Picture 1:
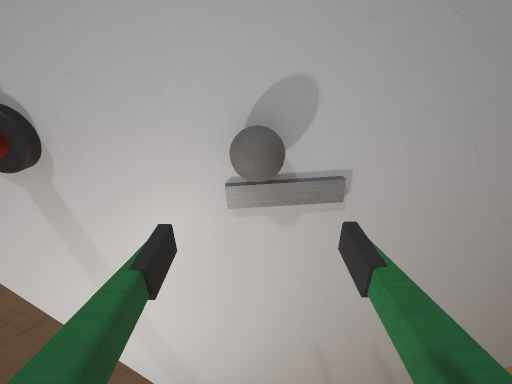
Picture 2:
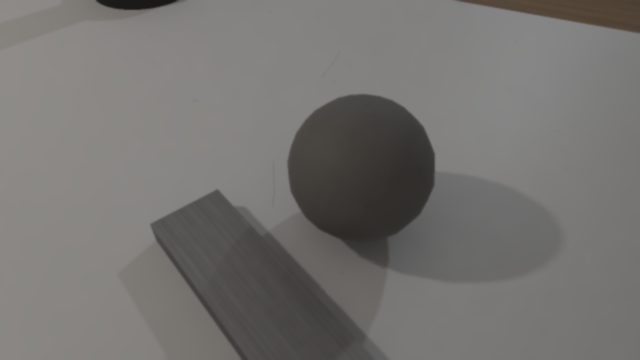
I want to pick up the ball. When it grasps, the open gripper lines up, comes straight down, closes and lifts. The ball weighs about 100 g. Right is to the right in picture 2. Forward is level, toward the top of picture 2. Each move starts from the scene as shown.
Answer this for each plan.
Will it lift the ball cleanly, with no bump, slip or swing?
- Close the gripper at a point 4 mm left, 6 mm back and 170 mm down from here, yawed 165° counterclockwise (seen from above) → Yes
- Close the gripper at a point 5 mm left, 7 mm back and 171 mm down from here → Yes
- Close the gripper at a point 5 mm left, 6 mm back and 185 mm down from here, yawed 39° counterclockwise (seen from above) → Yes
